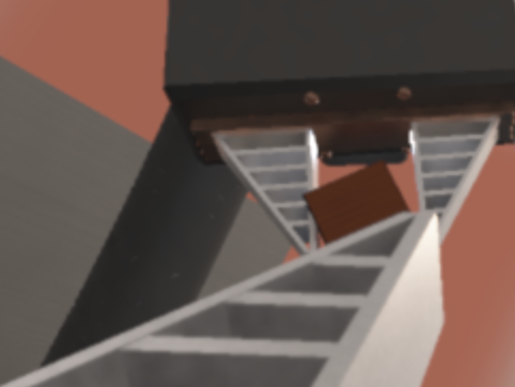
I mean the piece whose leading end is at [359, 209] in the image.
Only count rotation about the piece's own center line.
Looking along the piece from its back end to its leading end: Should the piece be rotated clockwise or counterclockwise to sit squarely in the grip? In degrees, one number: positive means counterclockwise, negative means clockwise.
19

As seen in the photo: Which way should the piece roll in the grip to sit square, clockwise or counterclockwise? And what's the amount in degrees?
clockwise, 19°

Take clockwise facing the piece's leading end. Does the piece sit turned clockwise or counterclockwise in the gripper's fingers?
counterclockwise

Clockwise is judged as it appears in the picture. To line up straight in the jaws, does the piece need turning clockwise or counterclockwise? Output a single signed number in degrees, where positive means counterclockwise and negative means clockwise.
-19
